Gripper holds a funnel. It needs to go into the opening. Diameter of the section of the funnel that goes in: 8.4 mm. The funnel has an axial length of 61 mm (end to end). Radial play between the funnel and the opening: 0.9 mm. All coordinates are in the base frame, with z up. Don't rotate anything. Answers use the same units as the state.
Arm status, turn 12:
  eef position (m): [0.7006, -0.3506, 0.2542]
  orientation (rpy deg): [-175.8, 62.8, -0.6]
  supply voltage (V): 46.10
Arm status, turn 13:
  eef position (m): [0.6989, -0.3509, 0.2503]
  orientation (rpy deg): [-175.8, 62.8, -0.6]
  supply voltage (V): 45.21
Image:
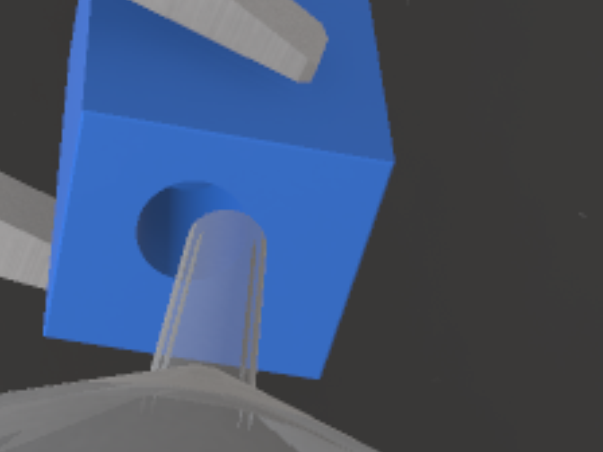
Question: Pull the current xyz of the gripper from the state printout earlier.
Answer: [0.6989, -0.3509, 0.2503]

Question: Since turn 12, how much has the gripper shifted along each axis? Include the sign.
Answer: [-0.0017, -0.0003, -0.0039]
